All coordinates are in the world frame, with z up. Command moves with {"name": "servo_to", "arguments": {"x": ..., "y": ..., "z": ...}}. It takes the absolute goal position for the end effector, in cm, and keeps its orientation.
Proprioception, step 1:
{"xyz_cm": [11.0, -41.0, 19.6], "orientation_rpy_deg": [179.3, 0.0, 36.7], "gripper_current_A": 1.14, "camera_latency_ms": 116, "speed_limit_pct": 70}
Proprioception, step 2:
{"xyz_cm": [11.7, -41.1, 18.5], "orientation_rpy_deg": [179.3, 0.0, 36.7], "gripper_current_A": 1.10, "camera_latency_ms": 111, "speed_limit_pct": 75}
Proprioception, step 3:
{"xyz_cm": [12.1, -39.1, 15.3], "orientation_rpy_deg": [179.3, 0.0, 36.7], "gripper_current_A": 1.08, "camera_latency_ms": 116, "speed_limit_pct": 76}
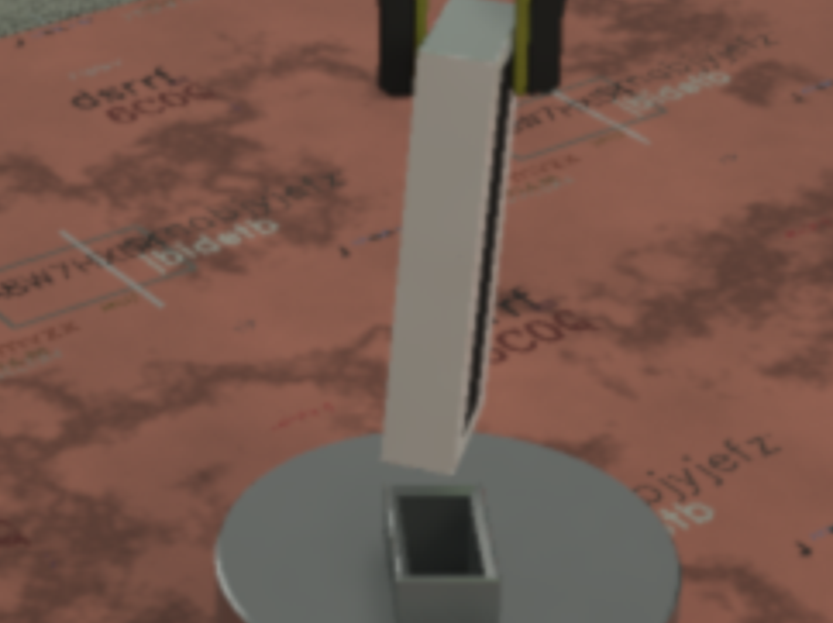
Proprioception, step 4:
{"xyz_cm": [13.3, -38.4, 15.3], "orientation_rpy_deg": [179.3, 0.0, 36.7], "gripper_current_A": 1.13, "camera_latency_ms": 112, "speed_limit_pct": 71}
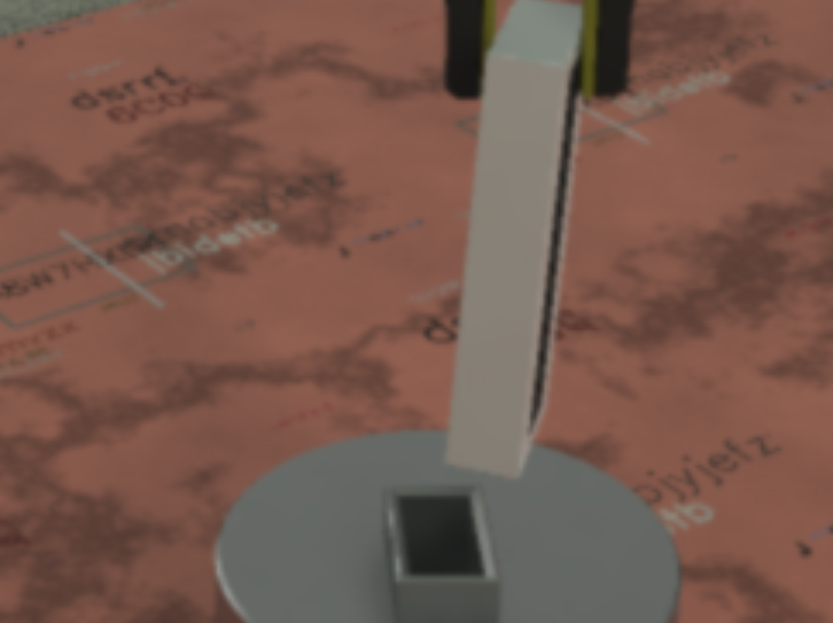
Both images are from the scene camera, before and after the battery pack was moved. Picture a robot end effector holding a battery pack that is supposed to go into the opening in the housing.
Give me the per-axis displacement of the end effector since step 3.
[1.2, 0.7, 0.0]
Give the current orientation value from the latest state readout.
[179.3, 0.0, 36.7]
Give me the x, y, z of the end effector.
[13.3, -38.4, 15.3]
